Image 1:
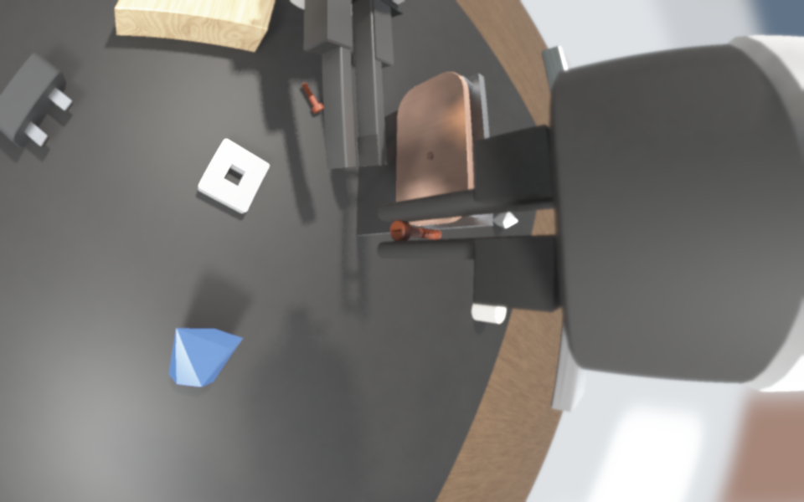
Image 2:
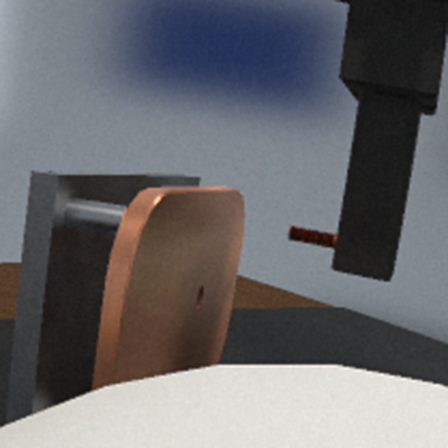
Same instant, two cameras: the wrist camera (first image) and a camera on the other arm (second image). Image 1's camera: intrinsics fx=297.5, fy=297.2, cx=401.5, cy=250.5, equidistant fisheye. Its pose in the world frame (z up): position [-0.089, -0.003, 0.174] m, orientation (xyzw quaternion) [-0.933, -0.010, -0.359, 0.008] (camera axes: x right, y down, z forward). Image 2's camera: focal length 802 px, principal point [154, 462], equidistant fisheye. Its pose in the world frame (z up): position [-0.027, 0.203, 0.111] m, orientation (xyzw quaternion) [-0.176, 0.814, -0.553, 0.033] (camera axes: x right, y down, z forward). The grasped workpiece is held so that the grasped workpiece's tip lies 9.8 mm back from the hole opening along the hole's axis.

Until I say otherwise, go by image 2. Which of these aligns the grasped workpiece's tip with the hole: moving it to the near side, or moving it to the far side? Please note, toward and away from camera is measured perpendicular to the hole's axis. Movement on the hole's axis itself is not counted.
Near side
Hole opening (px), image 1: [429, 156]
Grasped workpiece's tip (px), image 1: [437, 234]
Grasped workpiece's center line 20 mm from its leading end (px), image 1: [401, 231]
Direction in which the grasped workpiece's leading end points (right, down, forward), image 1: [0.73, 0.02, 0.68]
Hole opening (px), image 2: [200, 296]
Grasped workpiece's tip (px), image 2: [289, 232]
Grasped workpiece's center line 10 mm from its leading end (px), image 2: [329, 240]
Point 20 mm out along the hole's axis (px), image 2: [295, 317]
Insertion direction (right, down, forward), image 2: [-0.94, -0.25, 0.25]
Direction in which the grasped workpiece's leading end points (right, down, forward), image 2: [-0.94, -0.23, 0.25]
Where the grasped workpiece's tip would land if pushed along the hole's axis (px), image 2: [251, 225]
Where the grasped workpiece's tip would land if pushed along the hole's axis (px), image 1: [452, 236]
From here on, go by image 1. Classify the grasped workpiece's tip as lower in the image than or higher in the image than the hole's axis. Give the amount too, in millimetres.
Lower, 32.8 mm
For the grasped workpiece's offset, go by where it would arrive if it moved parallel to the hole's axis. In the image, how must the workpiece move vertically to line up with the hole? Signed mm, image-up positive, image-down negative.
+32.8 mm
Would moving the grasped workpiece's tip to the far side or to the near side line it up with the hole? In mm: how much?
Far side, 25.0 mm
